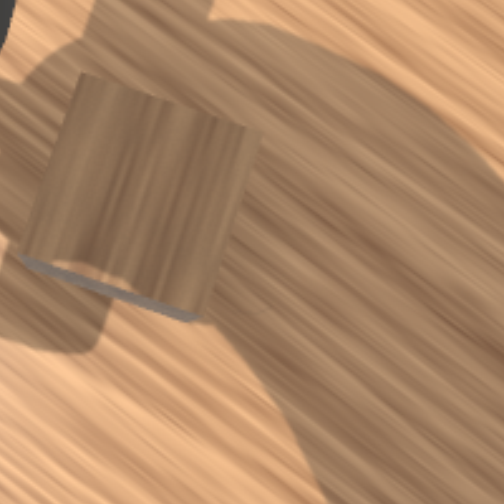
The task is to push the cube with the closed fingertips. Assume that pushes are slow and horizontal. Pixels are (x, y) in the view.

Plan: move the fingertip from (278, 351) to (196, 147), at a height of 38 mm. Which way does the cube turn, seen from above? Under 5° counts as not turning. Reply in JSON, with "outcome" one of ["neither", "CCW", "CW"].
{"outcome": "CCW"}
